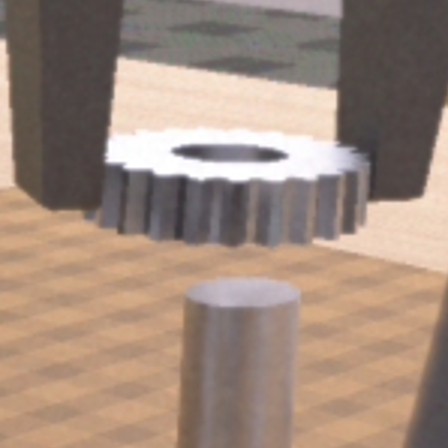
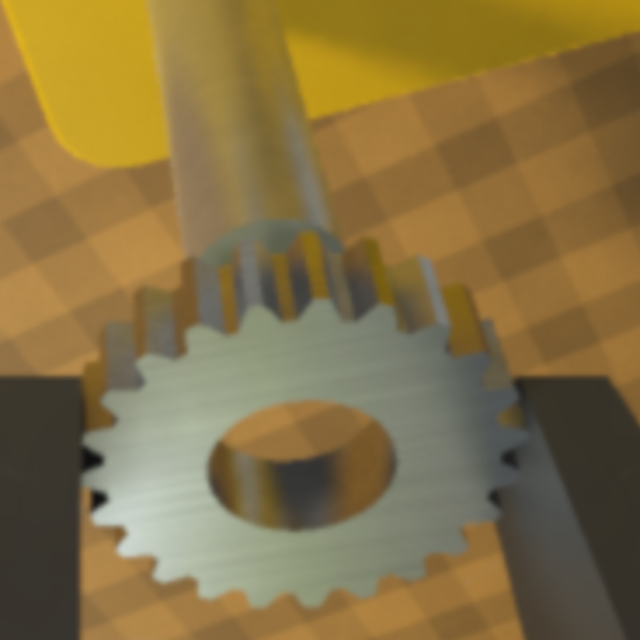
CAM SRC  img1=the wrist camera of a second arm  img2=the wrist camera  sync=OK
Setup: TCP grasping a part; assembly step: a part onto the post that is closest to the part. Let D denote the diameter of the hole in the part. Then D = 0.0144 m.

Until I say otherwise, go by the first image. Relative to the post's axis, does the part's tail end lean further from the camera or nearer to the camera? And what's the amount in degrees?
Further, 1 deg

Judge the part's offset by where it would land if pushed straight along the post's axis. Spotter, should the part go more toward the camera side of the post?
Yes

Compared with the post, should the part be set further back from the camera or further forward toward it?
Further forward
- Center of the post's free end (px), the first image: (242, 291)
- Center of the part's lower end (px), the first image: (224, 216)
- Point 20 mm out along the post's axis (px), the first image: (252, 121)
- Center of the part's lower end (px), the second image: (290, 398)
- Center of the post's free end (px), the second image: (271, 284)
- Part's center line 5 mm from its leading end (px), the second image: (297, 443)
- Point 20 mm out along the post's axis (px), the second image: (310, 463)
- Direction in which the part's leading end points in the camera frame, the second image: [0.00, -0.61, 0.79]
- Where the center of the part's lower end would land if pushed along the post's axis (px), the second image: (276, 334)
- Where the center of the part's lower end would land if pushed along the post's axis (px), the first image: (221, 281)

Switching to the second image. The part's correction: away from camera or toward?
Toward the camera.

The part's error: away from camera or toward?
Away from the camera.
